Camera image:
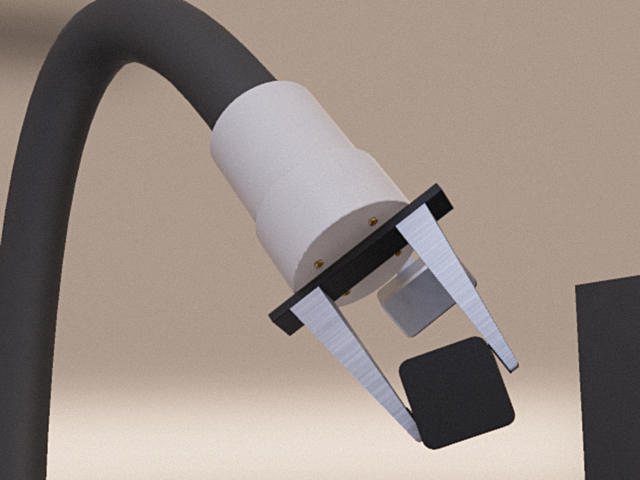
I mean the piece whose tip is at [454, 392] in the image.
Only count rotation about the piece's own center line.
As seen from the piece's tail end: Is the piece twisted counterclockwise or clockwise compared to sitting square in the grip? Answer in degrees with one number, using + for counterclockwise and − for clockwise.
18
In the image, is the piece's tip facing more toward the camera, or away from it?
Toward
